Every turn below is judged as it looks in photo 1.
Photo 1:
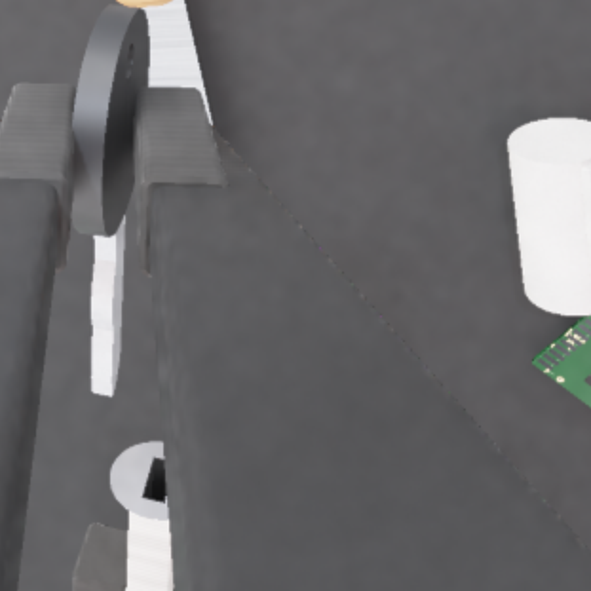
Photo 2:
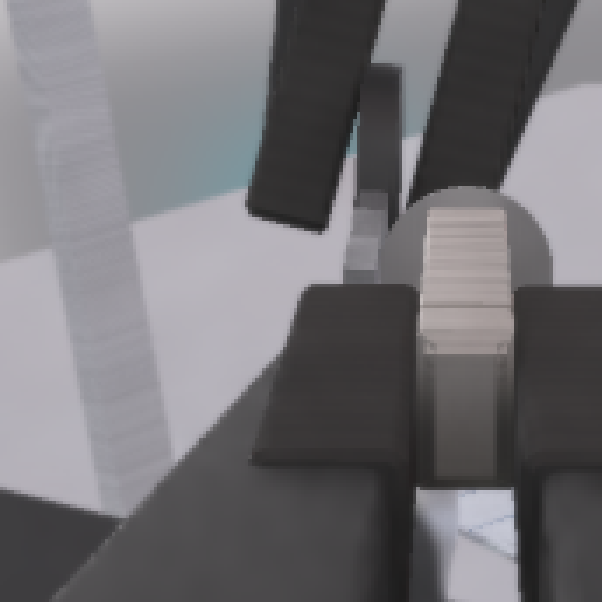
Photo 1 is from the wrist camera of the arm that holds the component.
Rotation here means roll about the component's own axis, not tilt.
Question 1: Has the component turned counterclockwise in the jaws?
no

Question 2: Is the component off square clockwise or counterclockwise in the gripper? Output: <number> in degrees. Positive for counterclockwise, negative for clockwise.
-12.4
